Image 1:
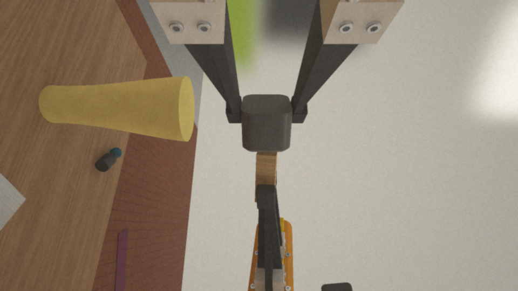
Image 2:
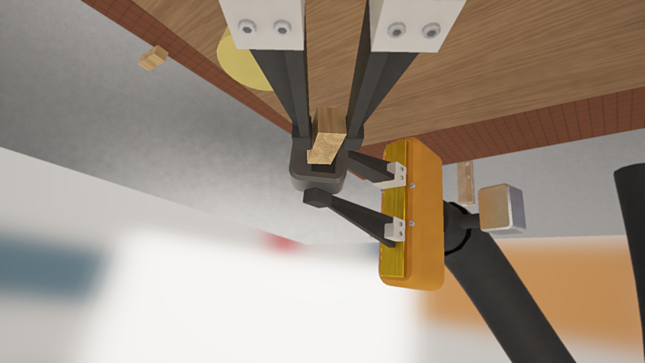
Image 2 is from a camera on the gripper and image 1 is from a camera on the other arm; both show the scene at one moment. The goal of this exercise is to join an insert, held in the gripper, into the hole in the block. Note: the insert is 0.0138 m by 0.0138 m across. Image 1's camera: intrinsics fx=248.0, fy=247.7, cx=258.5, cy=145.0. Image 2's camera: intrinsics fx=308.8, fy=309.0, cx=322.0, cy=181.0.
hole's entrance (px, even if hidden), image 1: [268, 142]
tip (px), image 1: [267, 151]
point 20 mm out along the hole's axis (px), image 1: [267, 167]
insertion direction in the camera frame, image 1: [0.00, -0.87, -0.49]
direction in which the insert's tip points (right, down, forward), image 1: [0.03, -0.94, -0.35]
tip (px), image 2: [318, 153]
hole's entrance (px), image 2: [324, 160]
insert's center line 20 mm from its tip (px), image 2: [324, 137]
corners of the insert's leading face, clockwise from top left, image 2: [306, 141], [329, 142], [330, 164], [307, 163]
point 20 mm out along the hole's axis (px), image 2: [325, 146]
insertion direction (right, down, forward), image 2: [-0.02, 0.32, 0.95]
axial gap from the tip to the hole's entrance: 9.2 mm
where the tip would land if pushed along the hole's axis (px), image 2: [318, 159]
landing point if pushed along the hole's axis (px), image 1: [267, 140]
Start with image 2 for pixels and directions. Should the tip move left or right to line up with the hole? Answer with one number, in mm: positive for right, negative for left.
3.6
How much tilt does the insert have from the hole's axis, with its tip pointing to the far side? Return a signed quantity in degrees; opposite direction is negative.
-1
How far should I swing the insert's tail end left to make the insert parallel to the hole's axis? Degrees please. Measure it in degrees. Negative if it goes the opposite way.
9
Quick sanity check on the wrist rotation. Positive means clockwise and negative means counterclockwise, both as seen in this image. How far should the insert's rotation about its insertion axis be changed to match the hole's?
8°
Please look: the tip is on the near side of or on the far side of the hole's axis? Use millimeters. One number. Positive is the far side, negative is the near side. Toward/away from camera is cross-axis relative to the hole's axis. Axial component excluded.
0.6
